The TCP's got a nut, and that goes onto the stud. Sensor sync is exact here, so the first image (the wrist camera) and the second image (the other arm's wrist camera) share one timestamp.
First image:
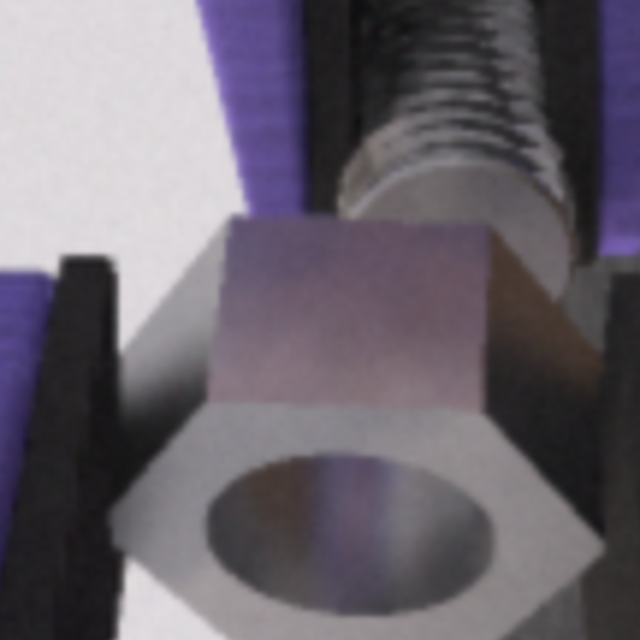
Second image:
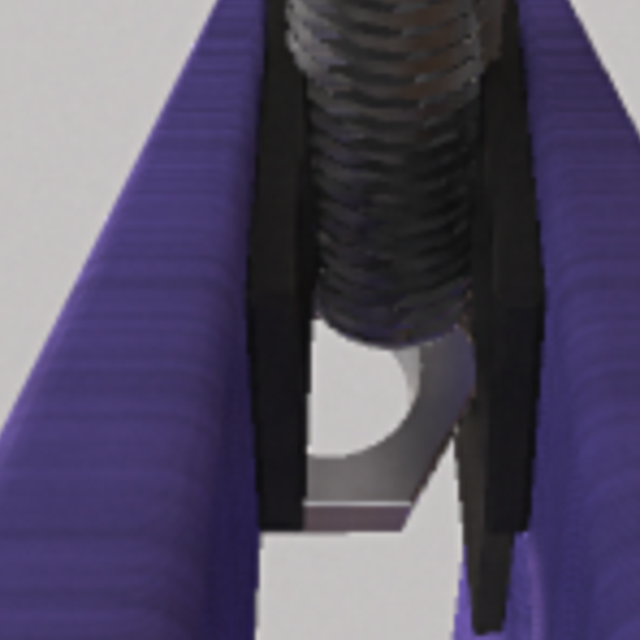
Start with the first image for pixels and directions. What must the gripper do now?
Tilt the nut's rear end 3° right and 17° to the near side, pivoting on its leading end. Shift the nut 4 mm right and 1 mm to the far side. Then guide it straight on.
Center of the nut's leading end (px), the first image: (365, 352)
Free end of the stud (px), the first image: (458, 260)
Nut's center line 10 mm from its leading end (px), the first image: (350, 534)
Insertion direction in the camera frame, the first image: [0.01, -0.60, 0.80]
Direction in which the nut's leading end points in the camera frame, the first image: [0.06, -0.81, 0.59]
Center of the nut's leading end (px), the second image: (328, 364)
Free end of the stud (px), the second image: (392, 277)
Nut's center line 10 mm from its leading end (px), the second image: (323, 400)
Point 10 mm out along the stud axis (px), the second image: (392, 359)
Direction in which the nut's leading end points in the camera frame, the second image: [0.06, -0.38, -0.92]
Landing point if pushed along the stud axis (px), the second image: (325, 291)
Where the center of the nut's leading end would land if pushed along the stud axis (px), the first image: (367, 244)
